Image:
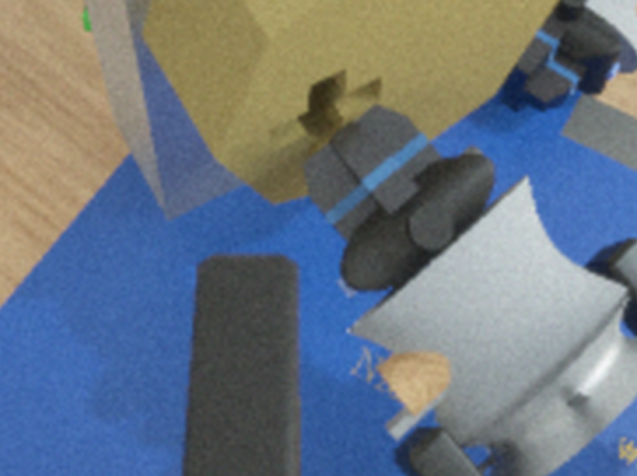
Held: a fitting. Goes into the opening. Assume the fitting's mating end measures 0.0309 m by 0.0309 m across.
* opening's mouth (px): (326, 114)
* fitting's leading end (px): (338, 135)
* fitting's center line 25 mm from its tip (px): (405, 213)
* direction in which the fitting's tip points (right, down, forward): [-0.64, -0.74, 0.19]
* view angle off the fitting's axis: 85 deg
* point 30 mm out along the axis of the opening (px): (390, 207)
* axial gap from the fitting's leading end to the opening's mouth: 6.8 mm
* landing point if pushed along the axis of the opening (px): (325, 115)

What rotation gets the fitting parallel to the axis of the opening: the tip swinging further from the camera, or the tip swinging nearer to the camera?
further

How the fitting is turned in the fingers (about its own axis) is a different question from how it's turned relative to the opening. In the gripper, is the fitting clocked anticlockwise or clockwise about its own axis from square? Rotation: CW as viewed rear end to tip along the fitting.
anticlockwise

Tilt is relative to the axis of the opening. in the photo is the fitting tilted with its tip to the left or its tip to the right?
left

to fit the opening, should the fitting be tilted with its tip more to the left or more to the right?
right

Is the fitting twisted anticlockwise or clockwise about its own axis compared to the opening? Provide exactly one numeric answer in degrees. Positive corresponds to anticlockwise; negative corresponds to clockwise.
15

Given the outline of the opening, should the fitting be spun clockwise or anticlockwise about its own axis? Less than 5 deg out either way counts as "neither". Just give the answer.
clockwise

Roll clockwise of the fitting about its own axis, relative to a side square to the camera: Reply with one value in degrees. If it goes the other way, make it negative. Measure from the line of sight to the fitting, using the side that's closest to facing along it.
6
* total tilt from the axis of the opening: 22 deg
